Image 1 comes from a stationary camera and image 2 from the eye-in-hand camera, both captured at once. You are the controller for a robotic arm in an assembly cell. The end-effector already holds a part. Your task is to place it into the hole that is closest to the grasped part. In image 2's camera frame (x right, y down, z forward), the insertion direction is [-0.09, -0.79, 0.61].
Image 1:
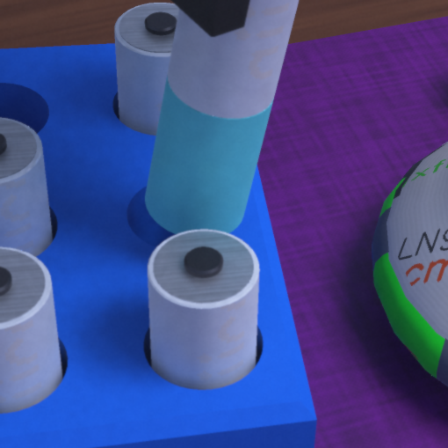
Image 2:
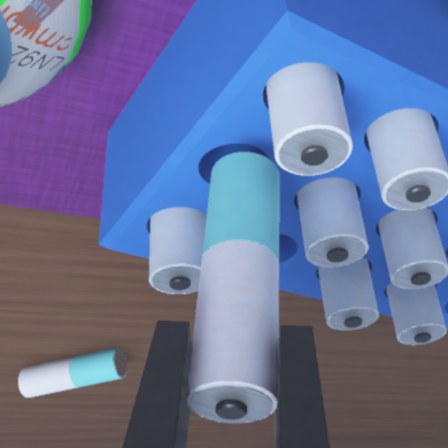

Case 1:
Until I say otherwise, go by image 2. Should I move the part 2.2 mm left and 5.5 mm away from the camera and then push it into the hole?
No. Tilt the part's rear end 6 deg right and 7 deg away from the camera, pivoting on its tip. Then make that move, and slide it straight in.
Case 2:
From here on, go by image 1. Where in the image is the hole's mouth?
[181, 213]
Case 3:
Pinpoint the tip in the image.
[194, 205]
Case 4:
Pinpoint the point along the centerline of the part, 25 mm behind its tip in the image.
[224, 70]
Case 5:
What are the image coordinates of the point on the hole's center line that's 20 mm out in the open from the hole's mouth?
[180, 109]
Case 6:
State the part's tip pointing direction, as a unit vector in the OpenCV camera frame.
[-0.27, 0.69, 0.67]
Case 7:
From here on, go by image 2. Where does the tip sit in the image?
[245, 175]
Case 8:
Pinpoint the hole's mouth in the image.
[234, 167]
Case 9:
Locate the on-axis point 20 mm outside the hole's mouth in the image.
[240, 244]
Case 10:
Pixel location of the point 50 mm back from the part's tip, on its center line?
[231, 405]
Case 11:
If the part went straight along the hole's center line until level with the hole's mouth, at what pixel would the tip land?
[243, 150]
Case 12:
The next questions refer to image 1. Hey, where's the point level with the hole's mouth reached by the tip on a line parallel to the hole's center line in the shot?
[194, 239]
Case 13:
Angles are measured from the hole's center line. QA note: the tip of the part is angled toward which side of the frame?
Left
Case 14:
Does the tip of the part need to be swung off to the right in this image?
Yes.
